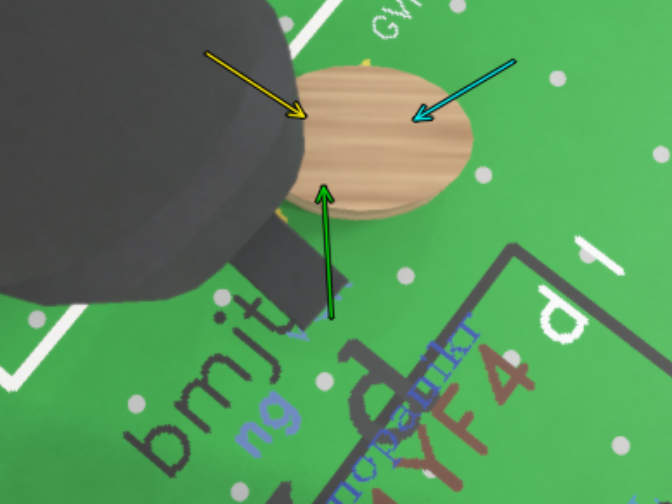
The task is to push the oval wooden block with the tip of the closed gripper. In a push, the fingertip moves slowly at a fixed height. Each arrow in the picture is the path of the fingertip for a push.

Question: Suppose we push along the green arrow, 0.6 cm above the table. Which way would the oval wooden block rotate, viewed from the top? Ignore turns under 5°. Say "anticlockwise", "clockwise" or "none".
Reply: clockwise
